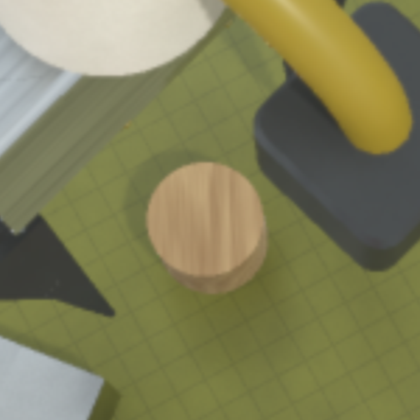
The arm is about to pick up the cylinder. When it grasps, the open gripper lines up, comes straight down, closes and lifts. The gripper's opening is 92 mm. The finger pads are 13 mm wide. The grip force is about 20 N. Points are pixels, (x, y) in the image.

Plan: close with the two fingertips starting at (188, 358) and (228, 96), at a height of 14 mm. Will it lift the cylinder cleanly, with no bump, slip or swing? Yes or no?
Yes
